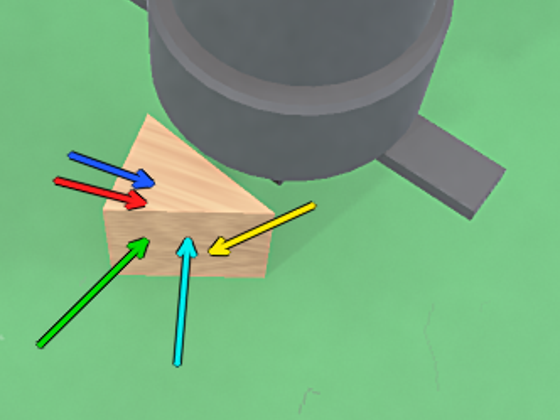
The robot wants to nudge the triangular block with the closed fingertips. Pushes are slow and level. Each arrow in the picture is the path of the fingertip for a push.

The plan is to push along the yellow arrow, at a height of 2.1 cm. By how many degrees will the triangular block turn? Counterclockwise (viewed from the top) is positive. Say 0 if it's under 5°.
-53

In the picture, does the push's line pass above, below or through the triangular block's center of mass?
Below it

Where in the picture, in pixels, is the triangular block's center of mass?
[175, 214]

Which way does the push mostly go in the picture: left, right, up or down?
left

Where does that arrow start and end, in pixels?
From [312, 205] to [212, 251]
